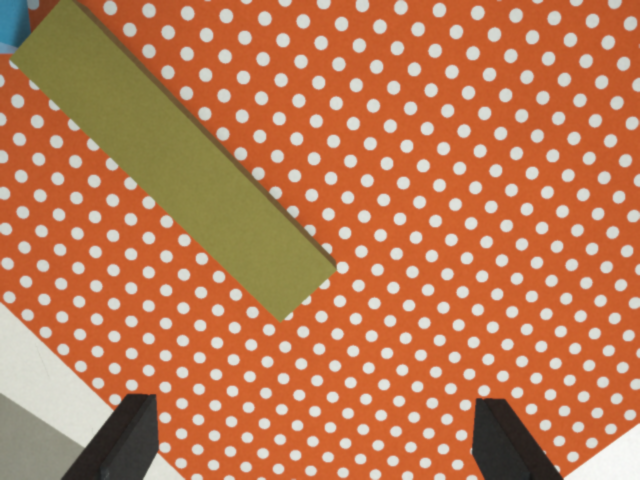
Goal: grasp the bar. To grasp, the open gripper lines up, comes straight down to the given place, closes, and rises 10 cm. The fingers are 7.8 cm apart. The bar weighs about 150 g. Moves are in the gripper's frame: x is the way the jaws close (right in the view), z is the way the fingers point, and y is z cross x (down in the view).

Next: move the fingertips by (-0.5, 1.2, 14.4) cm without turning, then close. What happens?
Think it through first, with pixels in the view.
Open fingertips: (236, 296) and (381, 297)
Their height above the table: 1.4 cm
Way in: clear.
The fingers overlap it by 0.8 cm from their tips.
They meet a corner or a slope.
That's too steep for friction to hold.
Answer: It slips out as the fingers close.
